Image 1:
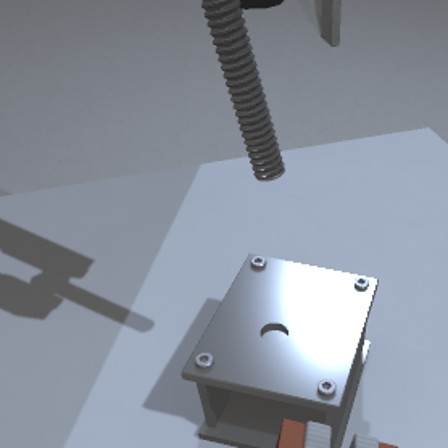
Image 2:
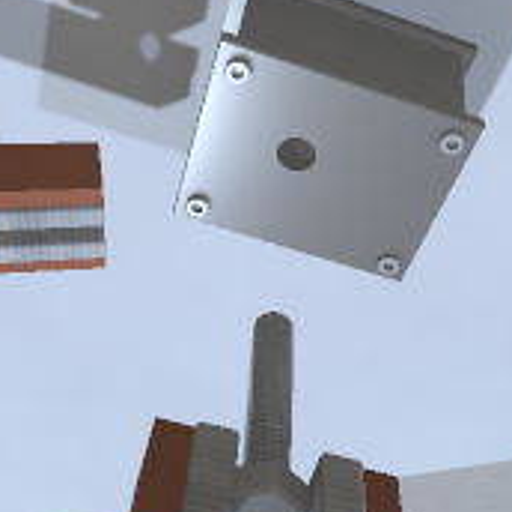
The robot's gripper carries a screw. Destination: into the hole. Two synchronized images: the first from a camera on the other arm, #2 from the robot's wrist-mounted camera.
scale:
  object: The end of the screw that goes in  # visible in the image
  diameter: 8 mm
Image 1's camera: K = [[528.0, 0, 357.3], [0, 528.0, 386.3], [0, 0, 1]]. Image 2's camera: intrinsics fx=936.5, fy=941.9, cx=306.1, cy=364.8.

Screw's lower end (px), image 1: x=270, y=174
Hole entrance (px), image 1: x=274, y=332
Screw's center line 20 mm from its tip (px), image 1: x=245, y=87
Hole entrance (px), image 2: x=296, y=154
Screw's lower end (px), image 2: x=273, y=328
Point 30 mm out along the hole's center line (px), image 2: x=284, y=237
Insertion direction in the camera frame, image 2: [0.08, -0.73, 0.68]
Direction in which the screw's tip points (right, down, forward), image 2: [0.00, -0.56, 0.83]
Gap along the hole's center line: 55.3 mm
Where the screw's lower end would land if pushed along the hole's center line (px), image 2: x=297, y=160
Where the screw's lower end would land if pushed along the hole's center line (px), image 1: x=279, y=331
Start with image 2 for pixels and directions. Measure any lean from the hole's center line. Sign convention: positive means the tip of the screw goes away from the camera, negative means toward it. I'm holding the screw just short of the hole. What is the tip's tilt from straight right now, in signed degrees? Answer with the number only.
14
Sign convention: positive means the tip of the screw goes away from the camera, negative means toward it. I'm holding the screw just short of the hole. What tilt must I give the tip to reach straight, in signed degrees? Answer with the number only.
-14
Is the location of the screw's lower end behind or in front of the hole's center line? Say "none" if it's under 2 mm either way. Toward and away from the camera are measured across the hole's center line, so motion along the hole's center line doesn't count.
none
